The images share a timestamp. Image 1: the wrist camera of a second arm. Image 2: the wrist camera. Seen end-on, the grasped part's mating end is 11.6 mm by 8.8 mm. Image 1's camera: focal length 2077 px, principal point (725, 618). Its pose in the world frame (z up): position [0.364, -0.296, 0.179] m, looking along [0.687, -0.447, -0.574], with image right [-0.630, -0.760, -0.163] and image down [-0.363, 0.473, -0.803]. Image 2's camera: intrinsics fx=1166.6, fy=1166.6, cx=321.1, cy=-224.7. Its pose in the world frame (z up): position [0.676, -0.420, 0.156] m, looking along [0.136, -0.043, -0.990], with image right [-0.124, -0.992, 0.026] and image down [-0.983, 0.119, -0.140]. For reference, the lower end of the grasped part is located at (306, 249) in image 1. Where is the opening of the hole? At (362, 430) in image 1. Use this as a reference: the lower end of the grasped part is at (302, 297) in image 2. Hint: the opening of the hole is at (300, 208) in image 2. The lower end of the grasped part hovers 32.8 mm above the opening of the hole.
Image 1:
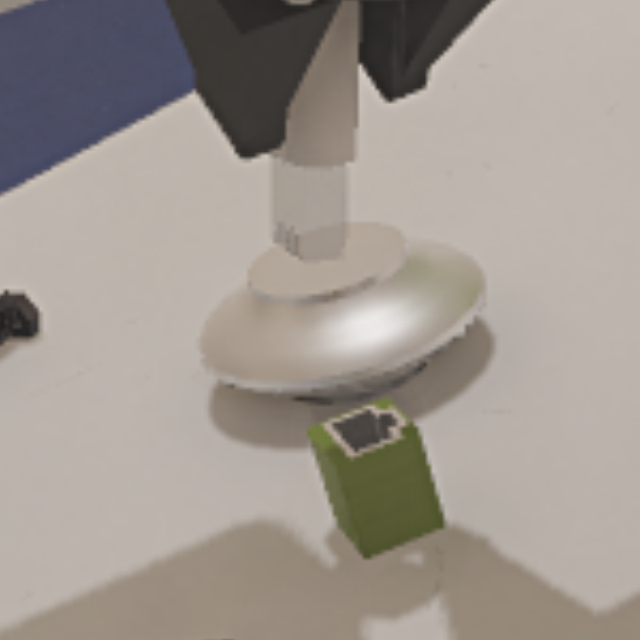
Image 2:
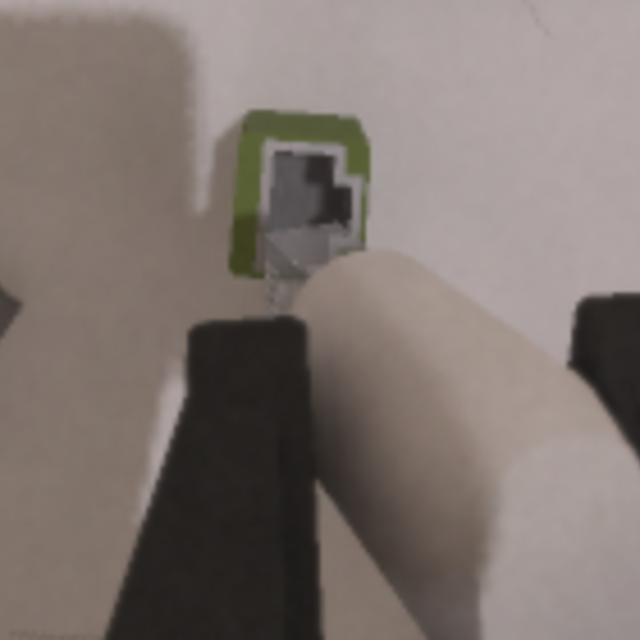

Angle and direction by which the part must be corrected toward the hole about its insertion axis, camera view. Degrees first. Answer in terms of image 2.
7° clockwise

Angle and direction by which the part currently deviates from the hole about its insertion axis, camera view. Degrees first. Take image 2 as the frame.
7° counterclockwise

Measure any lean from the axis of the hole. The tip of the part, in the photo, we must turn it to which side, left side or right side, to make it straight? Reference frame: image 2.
right

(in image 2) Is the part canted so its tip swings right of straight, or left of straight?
Left
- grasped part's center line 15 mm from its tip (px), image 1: (307, 153)
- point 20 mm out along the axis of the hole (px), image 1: (329, 322)
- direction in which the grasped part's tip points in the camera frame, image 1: [-0.11, 0.88, 0.46]
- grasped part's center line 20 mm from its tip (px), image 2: (392, 388)
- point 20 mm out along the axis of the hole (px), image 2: (302, 255)
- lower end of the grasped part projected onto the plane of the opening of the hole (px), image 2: (299, 209)
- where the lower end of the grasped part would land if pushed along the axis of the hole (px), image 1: (362, 431)
